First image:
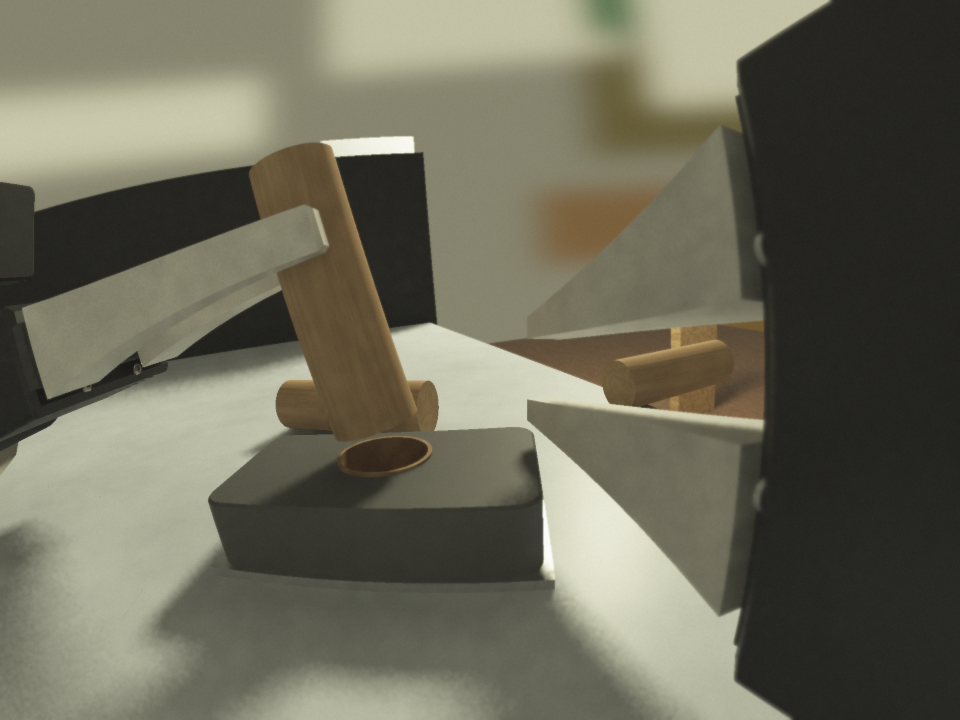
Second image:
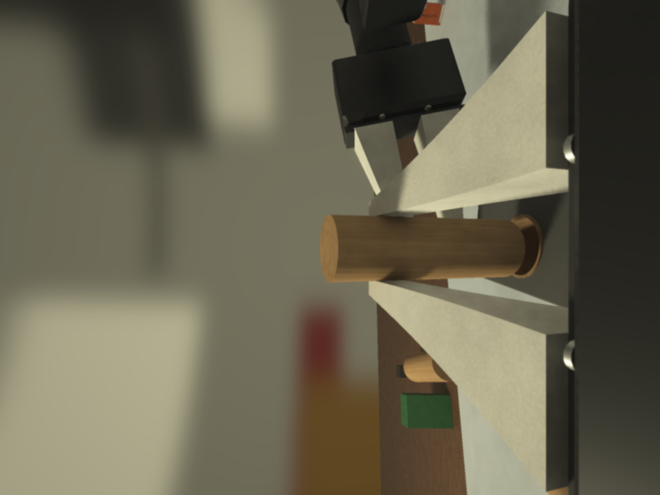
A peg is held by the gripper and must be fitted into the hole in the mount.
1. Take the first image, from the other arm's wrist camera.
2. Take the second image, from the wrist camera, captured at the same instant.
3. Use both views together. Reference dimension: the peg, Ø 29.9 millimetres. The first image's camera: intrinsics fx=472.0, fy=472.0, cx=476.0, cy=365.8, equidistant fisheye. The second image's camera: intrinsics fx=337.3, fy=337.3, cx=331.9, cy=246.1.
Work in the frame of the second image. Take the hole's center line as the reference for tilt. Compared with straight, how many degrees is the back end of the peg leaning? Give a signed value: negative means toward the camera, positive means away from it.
-13°
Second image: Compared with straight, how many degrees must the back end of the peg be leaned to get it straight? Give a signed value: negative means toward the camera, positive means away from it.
+13°
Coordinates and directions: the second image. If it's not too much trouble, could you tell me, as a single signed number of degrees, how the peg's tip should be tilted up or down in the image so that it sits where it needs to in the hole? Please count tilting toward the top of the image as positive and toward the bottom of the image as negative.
-2°
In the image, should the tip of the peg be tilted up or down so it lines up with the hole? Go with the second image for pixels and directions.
down
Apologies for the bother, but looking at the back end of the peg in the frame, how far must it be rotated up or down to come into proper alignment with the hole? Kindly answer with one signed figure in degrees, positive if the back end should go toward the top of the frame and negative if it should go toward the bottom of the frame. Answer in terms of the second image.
+2°
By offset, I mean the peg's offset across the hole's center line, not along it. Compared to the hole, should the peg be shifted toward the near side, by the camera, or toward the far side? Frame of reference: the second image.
Toward the far side, 1.6 mm.
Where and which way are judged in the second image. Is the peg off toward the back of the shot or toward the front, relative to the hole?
Toward the front
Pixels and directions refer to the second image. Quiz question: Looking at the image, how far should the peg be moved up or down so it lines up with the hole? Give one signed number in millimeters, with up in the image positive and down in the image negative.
+1.4 mm
